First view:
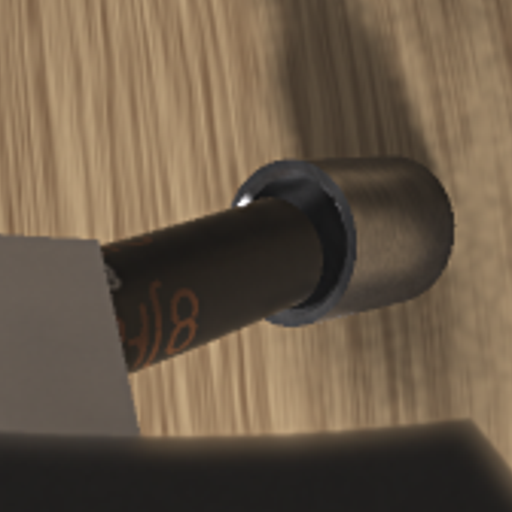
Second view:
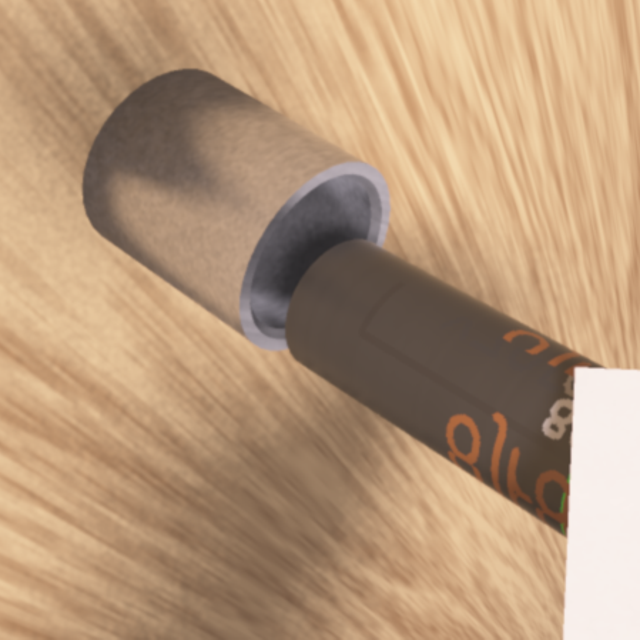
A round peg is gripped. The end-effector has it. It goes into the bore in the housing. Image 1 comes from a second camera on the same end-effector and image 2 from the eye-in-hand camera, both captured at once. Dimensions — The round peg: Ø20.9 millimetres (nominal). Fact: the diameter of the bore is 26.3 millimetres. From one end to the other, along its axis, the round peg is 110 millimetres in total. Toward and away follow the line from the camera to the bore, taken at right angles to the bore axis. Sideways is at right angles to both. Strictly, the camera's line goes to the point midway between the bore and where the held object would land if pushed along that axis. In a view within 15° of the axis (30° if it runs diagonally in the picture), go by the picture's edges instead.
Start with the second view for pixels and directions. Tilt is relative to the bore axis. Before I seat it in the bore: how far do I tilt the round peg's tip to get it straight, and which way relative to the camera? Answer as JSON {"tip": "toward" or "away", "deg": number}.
{"tip": "toward", "deg": 9}
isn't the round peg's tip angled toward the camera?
no
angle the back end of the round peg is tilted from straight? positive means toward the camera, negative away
+9°
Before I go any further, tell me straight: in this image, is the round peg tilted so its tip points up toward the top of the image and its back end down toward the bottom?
No
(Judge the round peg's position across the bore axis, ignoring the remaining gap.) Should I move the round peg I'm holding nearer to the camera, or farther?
I should move it farther.
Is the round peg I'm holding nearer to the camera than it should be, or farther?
It's nearer than it should be.
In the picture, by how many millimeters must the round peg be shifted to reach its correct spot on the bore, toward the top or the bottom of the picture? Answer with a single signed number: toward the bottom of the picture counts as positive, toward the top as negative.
-4.2 mm
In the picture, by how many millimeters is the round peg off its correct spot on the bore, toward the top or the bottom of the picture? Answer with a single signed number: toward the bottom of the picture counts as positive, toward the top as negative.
+4.2 mm
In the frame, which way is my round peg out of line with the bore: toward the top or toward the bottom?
bottom
